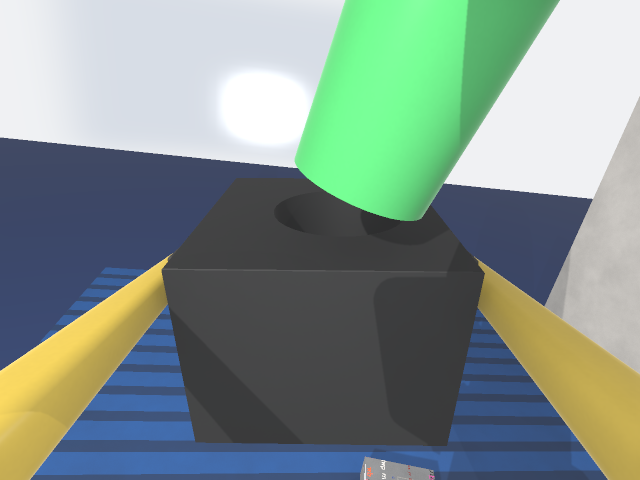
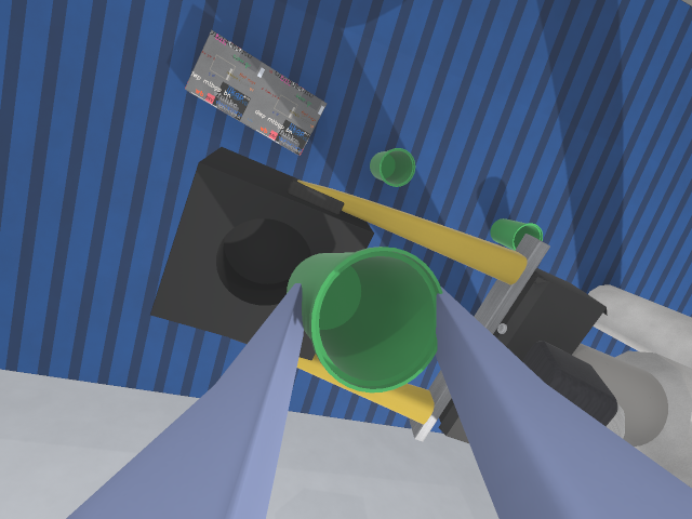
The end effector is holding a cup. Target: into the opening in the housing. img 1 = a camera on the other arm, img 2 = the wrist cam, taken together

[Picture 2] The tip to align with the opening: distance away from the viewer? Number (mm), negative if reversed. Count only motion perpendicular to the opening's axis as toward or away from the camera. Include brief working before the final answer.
Picture 2: tip at (325, 292), opening at (265, 264)
Picture 1: tip at (359, 183), opening at (338, 210)
Let g be the gap along the axis, d the offset away from picture 2's camera, and s the offset to the right in picture 2
s ≈ 23.9 mm
In picture 2 it looks 8.1 mm out along the axis: 0.39 g + 0.9 d - 0.17 s = 8.1
In picture 1 it looks 6.1 mm out along the axis: 0.94 g - 0.15 d - 0.31 s = 6.1
Solving: g = 15.5 mm, d = 6.8 mm
So: -6.8
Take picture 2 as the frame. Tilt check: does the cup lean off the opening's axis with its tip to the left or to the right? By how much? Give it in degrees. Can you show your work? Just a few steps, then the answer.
Tip at (325, 292)
50 mm back along its center line: (377, 317)
If it were straight, that would be at (343, 375)
The difference has a component of 35.1 px to the right
At about 3.62 px/mm, that's 35.1 / 3.62 = 9.7 mm
Its back end leans asin(9.7 / 50) = 11° that way, so its tip points to the left
So: 11° left
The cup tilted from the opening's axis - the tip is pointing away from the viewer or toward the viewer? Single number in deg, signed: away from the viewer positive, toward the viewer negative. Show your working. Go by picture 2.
Tip at (325, 292)
50 mm back along its center line: (377, 317)
If it were straight, that would be at (343, 375)
The difference has a component of 47.8 px toward the viewer
At about 3.07 px/mm, that's 47.8 / 3.07 = 15.6 mm
Its back end leans asin(15.6 / 50) = 18° that way, so its tip points away from the viewer
So: +18
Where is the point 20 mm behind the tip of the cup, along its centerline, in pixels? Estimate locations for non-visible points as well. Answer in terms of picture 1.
(401, 95)
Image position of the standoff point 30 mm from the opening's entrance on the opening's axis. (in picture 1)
(341, 105)
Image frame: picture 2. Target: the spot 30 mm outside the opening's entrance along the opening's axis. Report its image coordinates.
(260, 298)
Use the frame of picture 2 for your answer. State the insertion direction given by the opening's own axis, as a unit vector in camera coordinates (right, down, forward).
[-0.14, -0.38, 0.91]
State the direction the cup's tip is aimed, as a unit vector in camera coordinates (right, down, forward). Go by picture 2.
[-0.33, -0.05, 0.94]
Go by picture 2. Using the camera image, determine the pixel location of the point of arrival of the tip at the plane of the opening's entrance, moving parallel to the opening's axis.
(322, 276)
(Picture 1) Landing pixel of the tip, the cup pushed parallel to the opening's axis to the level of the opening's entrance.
(356, 245)
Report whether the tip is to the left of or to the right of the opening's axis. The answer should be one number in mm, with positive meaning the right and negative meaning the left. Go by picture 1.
+5.1
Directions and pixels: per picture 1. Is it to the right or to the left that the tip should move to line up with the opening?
Left
